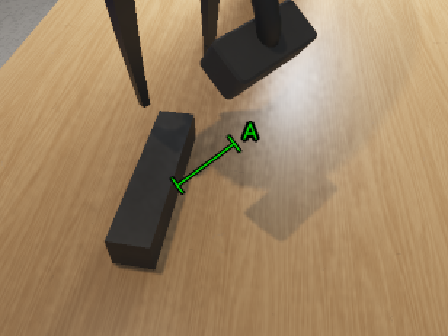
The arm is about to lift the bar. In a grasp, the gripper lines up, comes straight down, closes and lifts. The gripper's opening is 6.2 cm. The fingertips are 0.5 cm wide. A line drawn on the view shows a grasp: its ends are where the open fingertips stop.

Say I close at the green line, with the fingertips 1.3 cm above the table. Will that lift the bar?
No.
